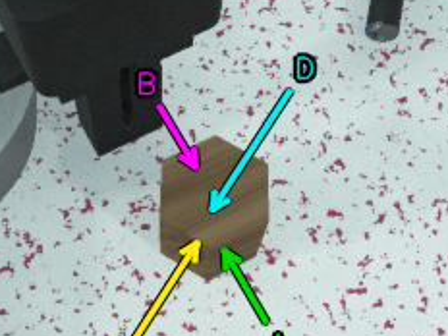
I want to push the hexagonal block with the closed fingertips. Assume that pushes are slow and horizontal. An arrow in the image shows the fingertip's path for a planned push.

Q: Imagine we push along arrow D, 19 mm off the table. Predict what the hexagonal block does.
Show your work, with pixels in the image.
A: The push goes from (289, 91) to (212, 209).
In the image, it goes mostly down.
The center of mass is at (211, 210).
The push's line passes through the center of mass.
Pushing down, through the center of mass, slides it with almost no turn.
Answer: It slides along with almost no turn.
